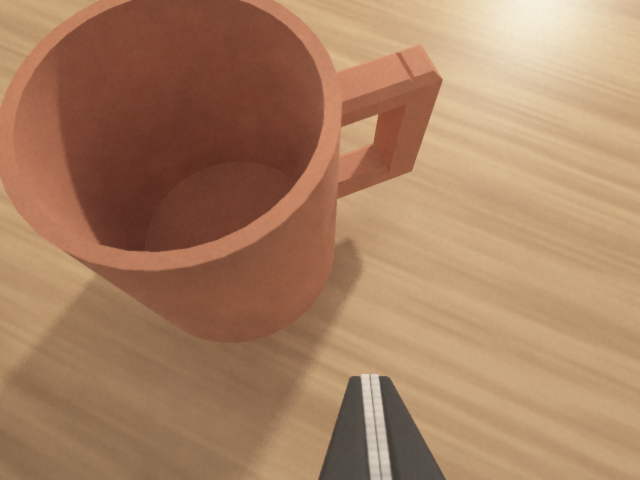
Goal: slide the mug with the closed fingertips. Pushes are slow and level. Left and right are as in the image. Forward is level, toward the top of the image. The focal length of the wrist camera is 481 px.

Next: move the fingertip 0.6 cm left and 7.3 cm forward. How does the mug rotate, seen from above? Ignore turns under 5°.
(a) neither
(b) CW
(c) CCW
c

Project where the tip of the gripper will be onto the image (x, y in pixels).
(336, 122)

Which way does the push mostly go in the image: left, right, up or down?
up

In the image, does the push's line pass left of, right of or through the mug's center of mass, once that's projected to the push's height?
Right of it

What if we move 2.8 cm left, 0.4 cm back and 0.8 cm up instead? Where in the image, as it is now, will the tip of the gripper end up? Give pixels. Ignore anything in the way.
(238, 404)
